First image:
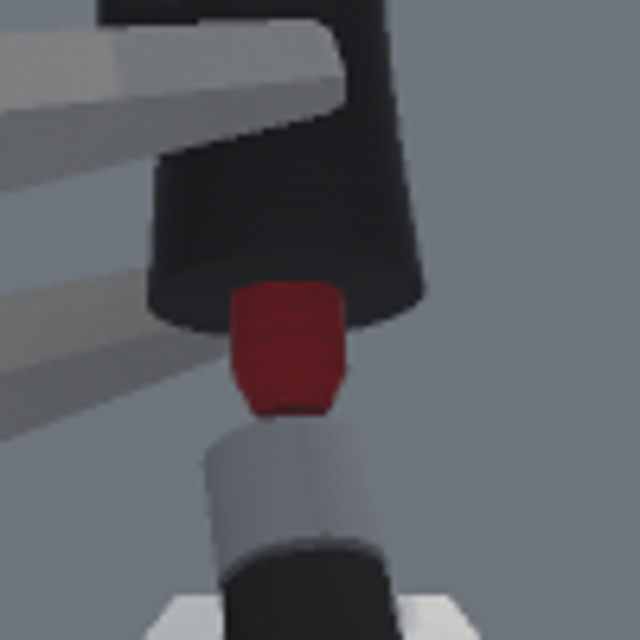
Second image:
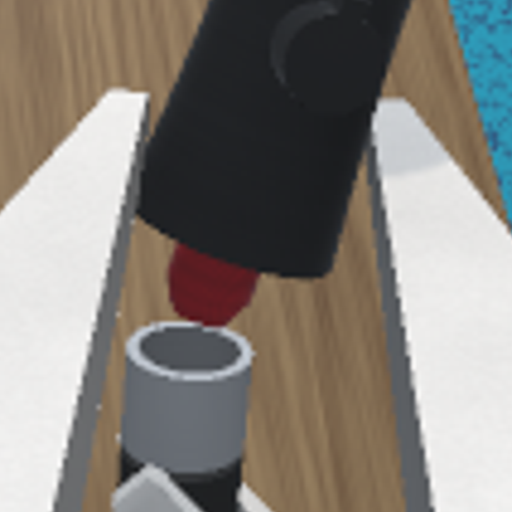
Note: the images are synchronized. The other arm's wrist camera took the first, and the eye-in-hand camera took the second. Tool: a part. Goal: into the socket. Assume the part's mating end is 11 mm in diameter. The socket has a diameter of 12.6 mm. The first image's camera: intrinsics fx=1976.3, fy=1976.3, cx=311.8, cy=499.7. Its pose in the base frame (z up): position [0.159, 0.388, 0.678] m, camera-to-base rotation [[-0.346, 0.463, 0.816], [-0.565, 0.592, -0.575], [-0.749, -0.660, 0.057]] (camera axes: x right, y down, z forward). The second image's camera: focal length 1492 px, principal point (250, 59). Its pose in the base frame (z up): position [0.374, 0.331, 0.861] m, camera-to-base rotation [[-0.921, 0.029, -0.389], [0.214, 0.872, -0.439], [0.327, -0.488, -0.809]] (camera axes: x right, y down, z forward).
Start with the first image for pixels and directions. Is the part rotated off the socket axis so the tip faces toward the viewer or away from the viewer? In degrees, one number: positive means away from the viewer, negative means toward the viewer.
15
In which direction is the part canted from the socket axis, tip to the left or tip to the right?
Left
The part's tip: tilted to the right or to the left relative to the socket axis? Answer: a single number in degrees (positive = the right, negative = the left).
-6
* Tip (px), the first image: (291, 412)
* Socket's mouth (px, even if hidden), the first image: (284, 456)
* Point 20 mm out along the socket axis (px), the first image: (257, 279)
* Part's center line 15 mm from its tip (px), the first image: (284, 262)
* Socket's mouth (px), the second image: (189, 349)
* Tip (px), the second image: (198, 314)
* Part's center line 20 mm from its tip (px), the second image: (252, 163)
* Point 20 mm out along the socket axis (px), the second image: (202, 195)
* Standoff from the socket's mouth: 4.1 mm
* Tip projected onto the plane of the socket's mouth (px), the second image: (196, 344)
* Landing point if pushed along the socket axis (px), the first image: (297, 450)
